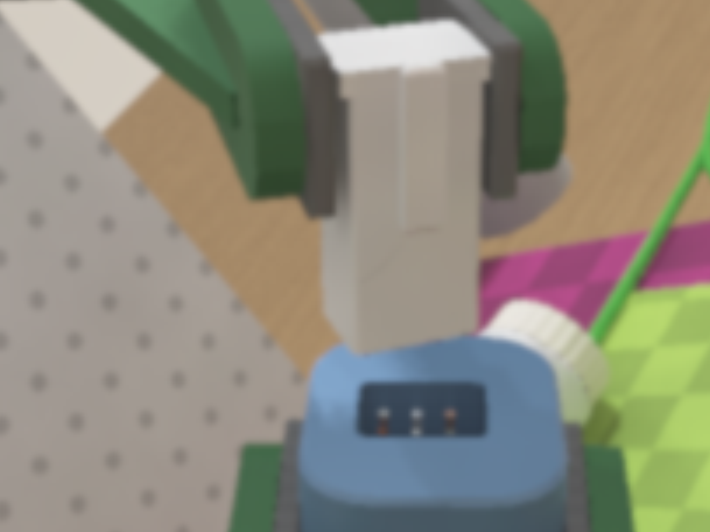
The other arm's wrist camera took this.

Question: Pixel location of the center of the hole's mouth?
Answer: (422, 408)
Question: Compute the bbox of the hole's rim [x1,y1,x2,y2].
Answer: [354, 381, 488, 438]
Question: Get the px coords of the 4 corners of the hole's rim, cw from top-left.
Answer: (359, 381), (486, 382), (488, 438), (354, 436)
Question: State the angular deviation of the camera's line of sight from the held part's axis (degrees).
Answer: 60.7
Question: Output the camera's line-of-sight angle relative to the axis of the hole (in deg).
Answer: 57.3
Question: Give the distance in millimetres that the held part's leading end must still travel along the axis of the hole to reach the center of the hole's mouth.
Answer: 10.6 mm
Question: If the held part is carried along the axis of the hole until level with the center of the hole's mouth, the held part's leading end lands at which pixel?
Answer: (399, 429)
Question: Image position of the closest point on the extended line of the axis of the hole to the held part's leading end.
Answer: (423, 304)
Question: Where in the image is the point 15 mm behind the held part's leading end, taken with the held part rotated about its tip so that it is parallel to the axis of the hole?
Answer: (399, 158)
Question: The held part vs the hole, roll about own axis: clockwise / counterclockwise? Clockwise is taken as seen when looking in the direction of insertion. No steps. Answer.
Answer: Counterclockwise
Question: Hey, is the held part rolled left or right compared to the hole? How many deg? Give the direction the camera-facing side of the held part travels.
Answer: 22.6 degrees right
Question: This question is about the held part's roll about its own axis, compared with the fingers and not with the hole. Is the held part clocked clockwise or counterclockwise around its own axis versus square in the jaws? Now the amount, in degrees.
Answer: 6.6 degrees counterclockwise
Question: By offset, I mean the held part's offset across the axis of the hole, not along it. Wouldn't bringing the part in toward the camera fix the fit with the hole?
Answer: No
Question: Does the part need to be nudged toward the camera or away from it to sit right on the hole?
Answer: Away from it
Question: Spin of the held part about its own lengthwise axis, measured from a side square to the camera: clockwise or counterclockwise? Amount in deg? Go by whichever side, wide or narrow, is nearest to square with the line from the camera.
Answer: 21.0 degrees counterclockwise
